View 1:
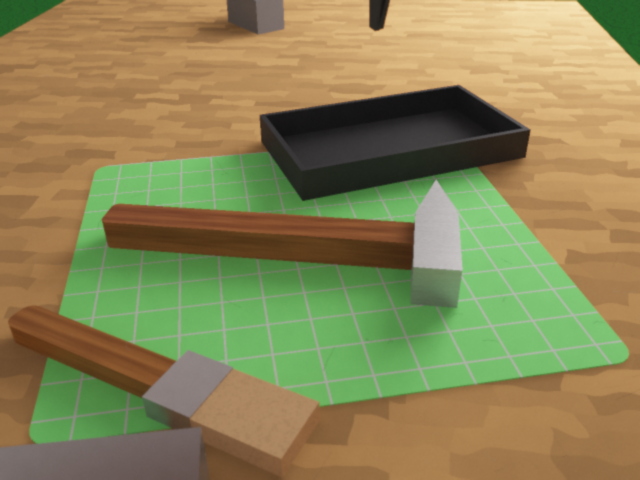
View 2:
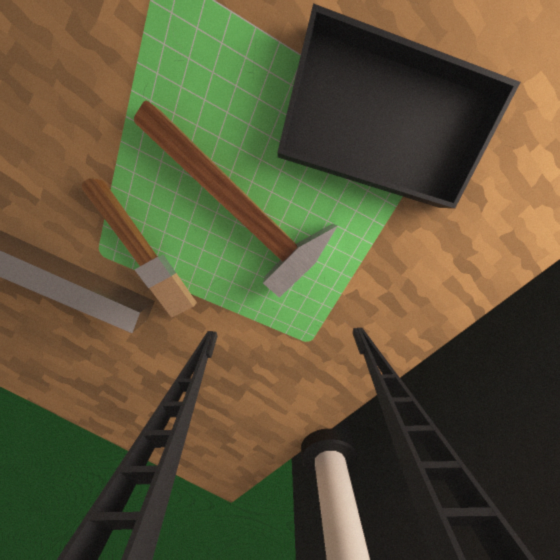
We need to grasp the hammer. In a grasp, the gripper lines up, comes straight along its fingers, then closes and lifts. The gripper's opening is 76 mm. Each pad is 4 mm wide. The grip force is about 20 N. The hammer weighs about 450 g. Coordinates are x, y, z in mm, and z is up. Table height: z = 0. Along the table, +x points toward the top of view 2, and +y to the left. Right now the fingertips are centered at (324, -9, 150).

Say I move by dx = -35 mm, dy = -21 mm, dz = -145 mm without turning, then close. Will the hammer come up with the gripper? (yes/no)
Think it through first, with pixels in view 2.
Open fingertips: (268, 291) and (330, 289)
Their height above the table: 5 mm
Way in: clear.
The fingers overlap it by 6 mm from their tips.
They only catch its edge, so the first finger pushes it aside.
Answer: no
